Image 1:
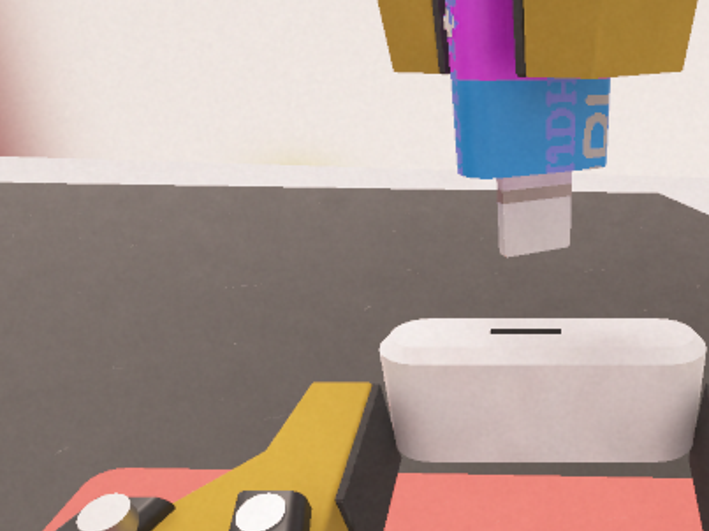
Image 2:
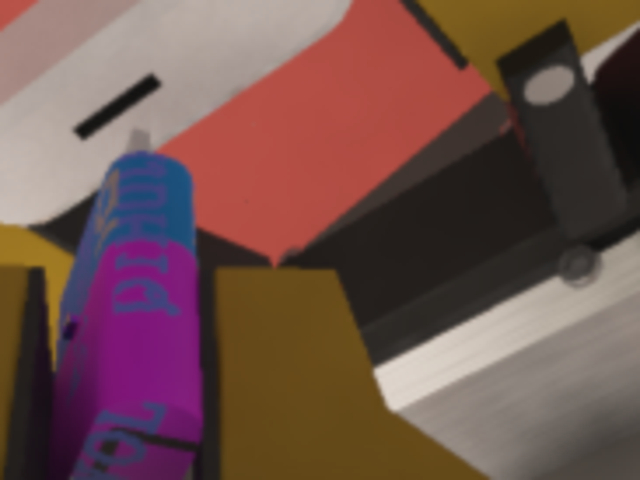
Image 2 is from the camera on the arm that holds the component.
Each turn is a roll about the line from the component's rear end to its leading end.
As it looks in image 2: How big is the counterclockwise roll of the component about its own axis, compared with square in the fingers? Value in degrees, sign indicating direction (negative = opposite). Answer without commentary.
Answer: -17

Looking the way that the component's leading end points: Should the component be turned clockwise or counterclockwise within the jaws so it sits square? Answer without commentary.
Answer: counterclockwise

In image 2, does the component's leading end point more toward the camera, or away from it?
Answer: away

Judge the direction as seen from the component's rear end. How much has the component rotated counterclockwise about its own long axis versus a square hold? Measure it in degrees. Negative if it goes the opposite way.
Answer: -17

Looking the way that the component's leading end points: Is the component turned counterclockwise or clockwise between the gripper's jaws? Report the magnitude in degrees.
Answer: 17 deg clockwise
